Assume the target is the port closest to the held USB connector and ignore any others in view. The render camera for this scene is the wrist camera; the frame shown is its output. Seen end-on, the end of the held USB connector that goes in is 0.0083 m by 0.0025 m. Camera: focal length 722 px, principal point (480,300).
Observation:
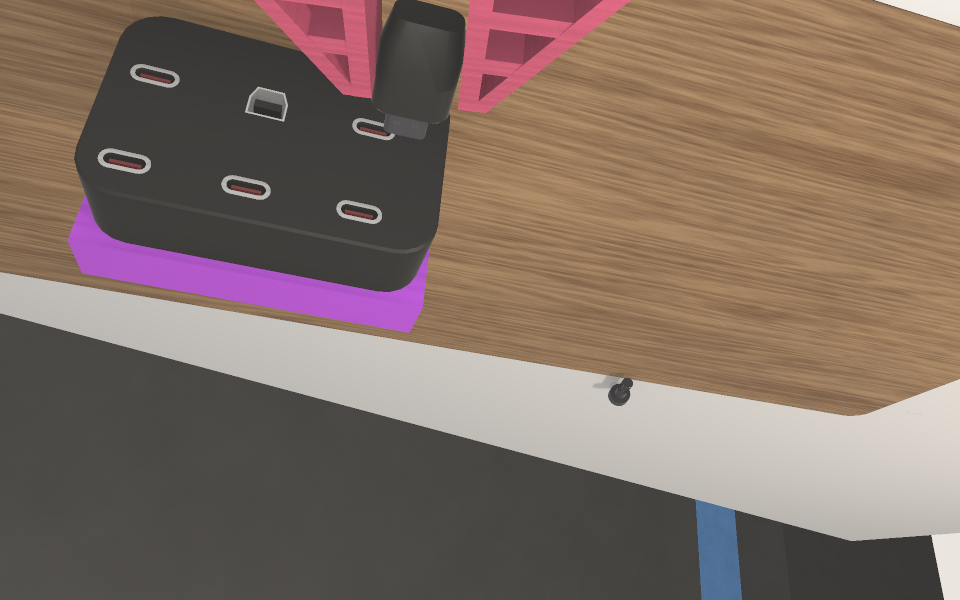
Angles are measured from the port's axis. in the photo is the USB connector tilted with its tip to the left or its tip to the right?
right
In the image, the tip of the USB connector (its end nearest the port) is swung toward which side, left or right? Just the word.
right
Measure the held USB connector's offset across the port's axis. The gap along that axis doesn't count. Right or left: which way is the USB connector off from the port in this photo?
It's off to the right.
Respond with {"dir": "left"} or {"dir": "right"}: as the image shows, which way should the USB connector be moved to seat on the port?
{"dir": "left"}
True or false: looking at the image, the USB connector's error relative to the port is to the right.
True
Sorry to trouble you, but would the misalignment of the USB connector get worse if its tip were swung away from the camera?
No
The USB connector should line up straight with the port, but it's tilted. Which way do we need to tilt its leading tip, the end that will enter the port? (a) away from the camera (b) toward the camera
a
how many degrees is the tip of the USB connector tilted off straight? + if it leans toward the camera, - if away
+7°
